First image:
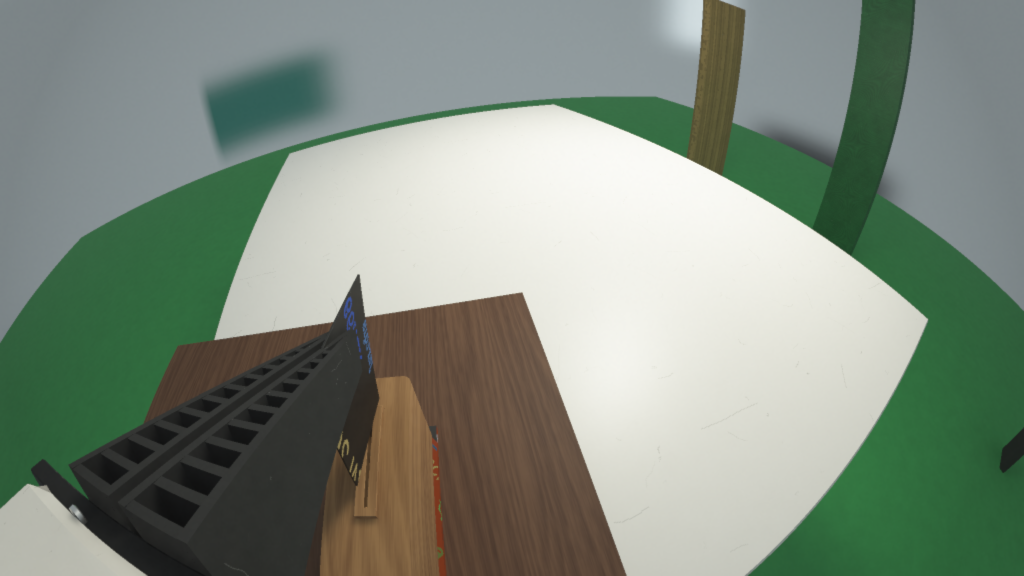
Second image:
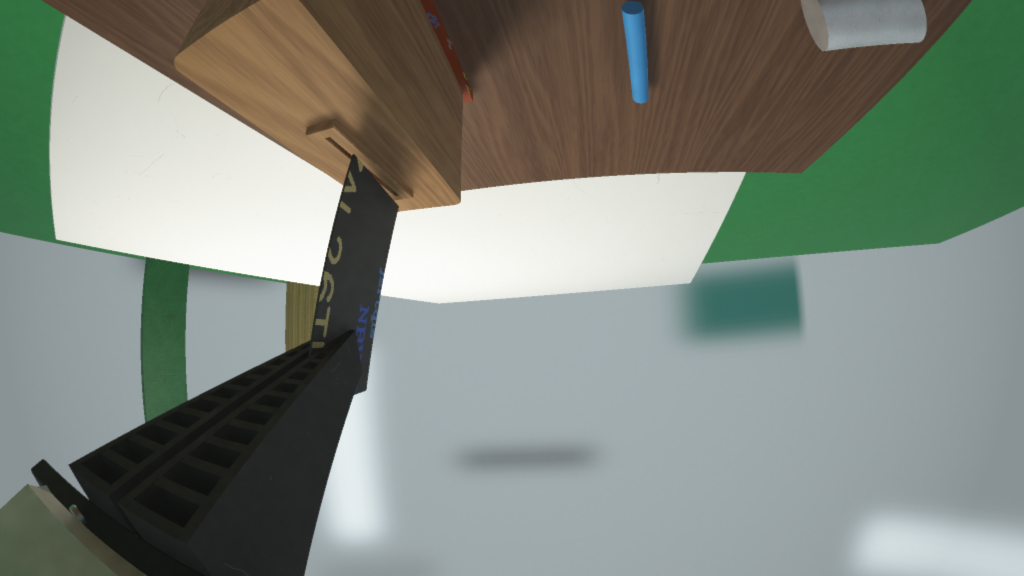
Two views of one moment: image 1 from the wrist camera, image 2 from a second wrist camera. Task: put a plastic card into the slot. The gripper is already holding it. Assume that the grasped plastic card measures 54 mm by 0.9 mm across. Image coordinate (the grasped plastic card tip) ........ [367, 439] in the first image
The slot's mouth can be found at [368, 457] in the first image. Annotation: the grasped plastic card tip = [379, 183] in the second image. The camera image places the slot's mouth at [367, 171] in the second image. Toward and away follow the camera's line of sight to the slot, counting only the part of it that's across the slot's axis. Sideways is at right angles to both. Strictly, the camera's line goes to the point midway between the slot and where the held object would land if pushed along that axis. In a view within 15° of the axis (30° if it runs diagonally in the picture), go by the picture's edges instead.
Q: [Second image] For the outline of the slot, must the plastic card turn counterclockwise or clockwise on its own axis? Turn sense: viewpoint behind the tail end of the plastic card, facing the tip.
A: Counterclockwise

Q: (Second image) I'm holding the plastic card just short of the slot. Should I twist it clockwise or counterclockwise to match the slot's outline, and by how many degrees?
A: Counterclockwise, 8 degrees.

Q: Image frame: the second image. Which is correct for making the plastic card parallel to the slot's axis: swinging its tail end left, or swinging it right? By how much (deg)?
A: Right, 9 deg

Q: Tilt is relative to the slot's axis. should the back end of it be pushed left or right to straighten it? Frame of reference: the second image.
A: right

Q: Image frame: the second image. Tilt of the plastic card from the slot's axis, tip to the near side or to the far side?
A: Near side

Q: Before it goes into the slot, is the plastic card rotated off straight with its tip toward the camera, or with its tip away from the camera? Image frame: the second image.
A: It's rotated with its tip toward the camera.

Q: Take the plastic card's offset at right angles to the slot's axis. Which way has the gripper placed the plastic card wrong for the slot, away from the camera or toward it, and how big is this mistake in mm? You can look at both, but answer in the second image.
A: Away from the camera, 8.1 mm.

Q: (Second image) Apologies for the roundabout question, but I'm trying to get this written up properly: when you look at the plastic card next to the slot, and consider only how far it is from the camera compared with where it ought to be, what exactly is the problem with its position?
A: It's too far from the camera

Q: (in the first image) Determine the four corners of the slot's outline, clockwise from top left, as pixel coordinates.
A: [370, 414], [373, 414], [366, 505], [363, 505]

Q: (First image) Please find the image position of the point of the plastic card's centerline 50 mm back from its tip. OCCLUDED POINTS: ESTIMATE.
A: [350, 382]

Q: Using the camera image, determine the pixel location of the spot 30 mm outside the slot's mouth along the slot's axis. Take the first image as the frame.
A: [346, 427]

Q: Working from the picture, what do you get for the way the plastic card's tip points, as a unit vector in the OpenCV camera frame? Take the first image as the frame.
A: [-0.15, 0.78, 0.61]

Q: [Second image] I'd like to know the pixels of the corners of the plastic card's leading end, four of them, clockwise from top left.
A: [354, 155], [356, 155], [398, 205], [396, 204]

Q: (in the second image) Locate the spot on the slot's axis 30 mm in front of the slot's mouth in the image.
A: [361, 247]

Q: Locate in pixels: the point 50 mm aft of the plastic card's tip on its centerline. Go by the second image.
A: [352, 307]

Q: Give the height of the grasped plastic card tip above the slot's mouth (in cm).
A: 0.15 cm

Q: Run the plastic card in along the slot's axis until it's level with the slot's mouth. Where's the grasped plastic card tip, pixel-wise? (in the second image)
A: [379, 180]

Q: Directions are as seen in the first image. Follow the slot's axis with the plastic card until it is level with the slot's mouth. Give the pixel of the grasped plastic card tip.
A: [368, 441]

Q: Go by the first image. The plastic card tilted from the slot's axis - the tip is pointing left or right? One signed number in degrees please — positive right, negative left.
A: -8

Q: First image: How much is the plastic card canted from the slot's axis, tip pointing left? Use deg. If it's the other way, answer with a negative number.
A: 8

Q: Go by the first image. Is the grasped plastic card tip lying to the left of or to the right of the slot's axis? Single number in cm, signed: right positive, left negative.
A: 0.54

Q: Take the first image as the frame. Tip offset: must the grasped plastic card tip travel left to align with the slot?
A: Yes
